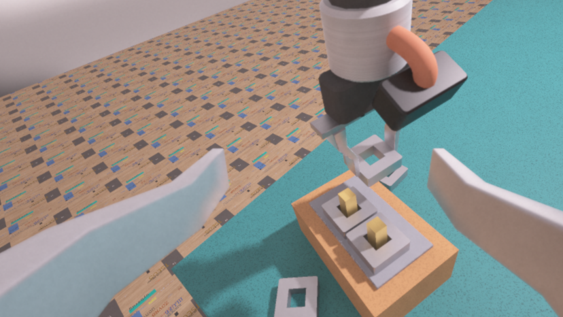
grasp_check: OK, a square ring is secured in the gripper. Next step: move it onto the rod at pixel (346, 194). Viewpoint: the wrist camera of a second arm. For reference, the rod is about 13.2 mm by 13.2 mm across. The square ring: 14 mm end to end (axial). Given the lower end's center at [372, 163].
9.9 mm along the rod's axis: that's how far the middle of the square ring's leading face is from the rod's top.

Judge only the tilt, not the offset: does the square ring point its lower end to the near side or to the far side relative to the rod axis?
far side
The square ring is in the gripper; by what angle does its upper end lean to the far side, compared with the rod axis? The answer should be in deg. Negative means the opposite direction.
-6
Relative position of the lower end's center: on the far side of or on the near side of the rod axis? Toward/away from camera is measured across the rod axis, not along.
far side
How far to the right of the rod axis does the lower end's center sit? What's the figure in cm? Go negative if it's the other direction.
+2.99
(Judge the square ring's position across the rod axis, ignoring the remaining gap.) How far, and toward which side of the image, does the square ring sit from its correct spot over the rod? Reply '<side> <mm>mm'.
right 29.9mm
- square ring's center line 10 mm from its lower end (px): [371, 157]
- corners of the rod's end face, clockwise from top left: [337, 193], [348, 187], [355, 195], [345, 201]
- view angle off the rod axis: 41 degrees
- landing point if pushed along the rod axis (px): [372, 170]
